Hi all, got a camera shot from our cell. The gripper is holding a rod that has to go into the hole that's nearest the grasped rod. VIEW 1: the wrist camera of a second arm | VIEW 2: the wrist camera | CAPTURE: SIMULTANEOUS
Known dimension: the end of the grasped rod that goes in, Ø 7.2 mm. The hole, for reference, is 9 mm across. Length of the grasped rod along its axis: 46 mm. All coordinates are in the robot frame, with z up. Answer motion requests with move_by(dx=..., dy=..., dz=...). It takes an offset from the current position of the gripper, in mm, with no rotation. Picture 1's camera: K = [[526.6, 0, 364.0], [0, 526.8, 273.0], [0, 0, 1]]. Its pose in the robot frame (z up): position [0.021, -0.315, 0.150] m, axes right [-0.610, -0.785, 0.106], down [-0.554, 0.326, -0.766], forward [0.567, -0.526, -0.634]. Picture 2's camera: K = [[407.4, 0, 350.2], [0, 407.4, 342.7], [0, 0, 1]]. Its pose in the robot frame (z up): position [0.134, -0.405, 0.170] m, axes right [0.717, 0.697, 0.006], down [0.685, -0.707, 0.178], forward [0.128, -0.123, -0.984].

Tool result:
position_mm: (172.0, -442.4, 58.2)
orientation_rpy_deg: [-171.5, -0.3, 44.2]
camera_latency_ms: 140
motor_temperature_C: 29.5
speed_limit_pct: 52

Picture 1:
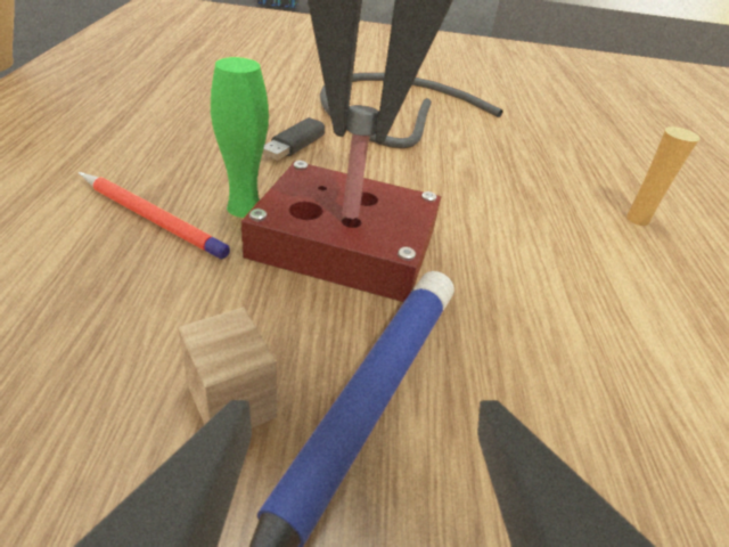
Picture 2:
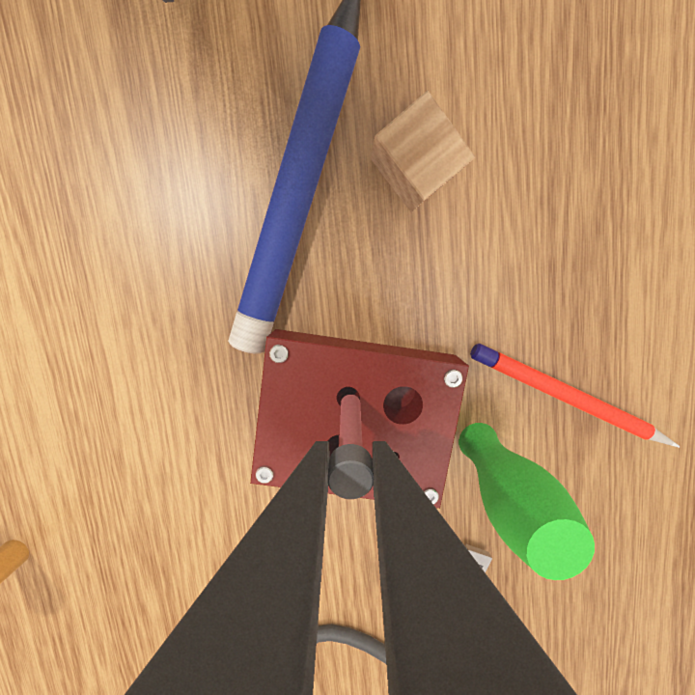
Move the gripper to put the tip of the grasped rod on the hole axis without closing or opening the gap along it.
move_by(dx=-1.4, dy=0.1, dz=0.0)
